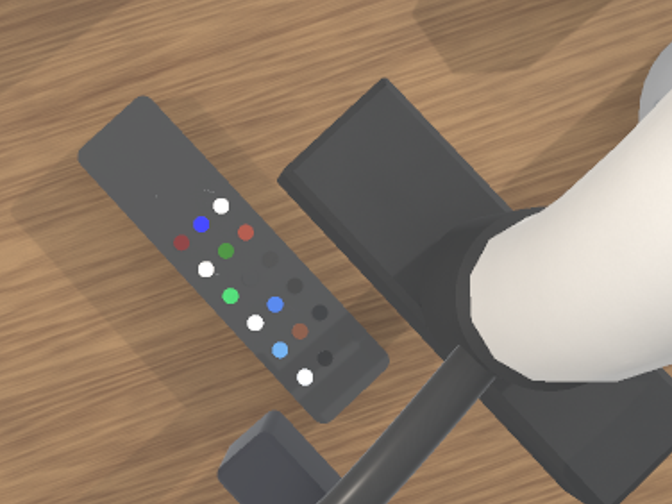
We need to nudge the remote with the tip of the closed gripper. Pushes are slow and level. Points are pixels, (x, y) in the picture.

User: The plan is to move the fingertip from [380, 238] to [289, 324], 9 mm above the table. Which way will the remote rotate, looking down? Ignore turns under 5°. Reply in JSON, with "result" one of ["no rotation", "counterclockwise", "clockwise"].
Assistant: {"result": "clockwise"}
